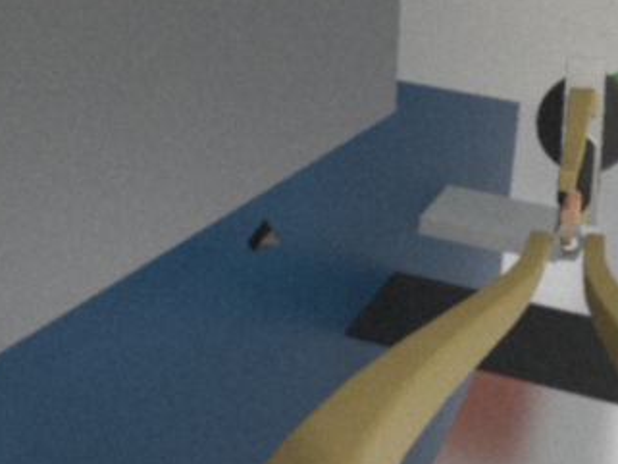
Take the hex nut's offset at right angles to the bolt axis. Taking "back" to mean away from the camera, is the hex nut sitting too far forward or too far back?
too far back

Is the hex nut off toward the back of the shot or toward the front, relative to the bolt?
Toward the back

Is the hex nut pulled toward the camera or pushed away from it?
pushed
